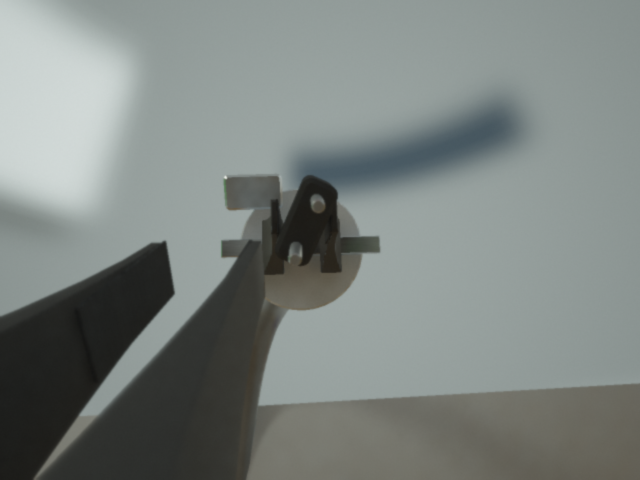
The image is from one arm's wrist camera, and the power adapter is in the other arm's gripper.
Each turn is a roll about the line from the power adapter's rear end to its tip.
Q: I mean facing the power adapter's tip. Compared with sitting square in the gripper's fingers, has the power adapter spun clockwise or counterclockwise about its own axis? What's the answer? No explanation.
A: Clockwise
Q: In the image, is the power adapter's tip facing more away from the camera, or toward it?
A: Toward
